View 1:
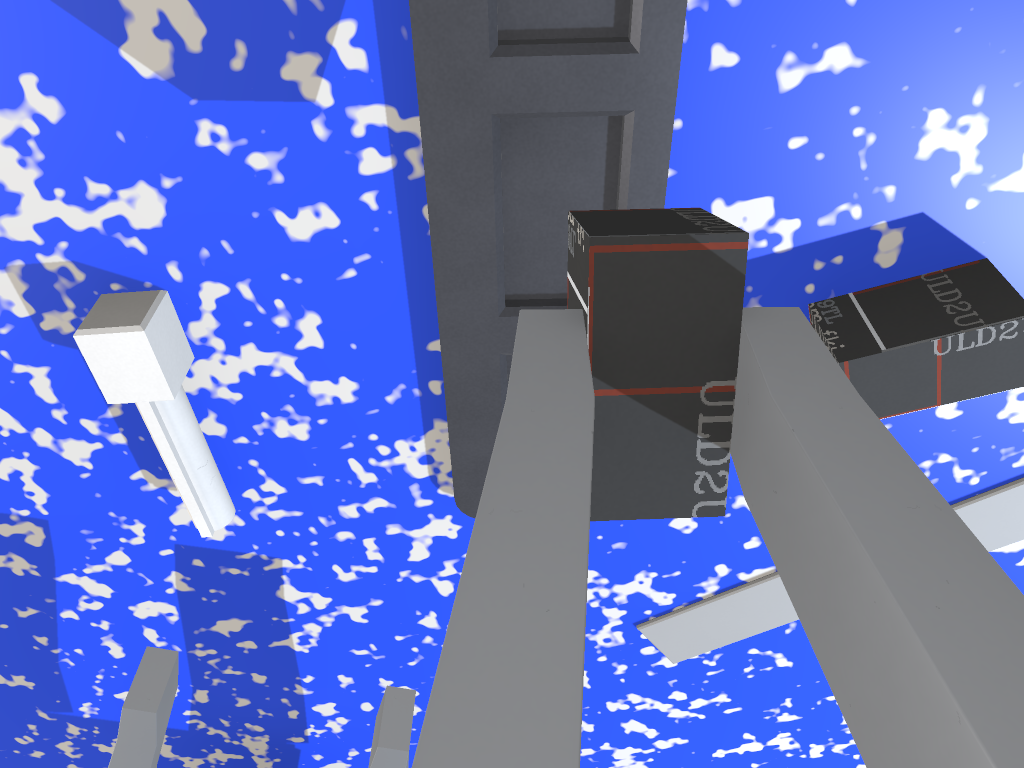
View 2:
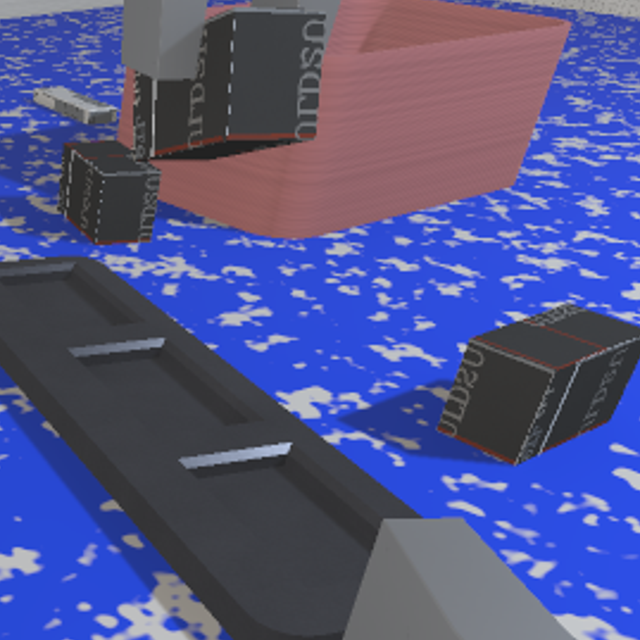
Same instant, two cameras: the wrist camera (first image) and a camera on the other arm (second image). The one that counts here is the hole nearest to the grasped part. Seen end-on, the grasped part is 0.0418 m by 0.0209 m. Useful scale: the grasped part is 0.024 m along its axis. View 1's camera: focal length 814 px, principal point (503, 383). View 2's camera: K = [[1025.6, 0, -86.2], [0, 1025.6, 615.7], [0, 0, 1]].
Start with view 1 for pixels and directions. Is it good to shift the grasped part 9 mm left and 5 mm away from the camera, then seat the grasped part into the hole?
Not yet. Swing the grasped part's back end 6° left and 19° away from the camera, pivoting on its leading end. Then make that move, and slide it straight in.
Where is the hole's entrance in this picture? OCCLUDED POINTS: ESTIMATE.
(560, 222)
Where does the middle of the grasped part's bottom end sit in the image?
(629, 336)
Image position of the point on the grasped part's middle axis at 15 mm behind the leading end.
(648, 365)
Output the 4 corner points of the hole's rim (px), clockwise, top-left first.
(500, 121), (625, 118), (611, 308), (505, 311)
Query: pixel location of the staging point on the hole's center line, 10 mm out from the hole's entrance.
(563, 245)
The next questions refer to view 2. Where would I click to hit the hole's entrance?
(160, 382)
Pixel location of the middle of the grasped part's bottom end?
(217, 151)
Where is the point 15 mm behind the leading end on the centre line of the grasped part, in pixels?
(221, 77)
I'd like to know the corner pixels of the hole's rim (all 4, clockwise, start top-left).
(75, 350), (162, 340), (254, 417), (157, 431)
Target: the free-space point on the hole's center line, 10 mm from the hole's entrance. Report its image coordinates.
(166, 344)
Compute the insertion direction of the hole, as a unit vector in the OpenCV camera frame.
[-0.01, 0.79, 0.62]
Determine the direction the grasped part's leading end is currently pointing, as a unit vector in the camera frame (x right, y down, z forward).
[0.04, 0.95, 0.32]
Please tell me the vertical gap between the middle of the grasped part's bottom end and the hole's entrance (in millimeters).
52
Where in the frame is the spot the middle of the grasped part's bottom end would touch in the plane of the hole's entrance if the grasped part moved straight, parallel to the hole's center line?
(177, 367)
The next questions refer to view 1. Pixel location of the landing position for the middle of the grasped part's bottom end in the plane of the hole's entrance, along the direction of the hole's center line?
(600, 193)
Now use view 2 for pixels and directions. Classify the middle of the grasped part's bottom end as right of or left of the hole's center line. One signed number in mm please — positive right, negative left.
4
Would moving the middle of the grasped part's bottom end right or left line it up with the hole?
left
